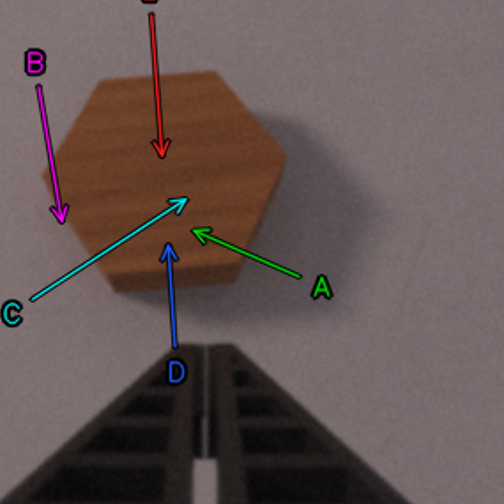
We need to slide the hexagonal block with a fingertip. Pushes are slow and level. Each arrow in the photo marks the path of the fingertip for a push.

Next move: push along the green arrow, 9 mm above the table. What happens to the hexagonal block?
It slides, and turns clockwise by about 15° (seen from above).

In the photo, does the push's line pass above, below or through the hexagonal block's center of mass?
Below it

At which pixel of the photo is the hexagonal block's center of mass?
(166, 179)

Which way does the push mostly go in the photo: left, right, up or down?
left

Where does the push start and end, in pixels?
From (299, 276) to (194, 230)
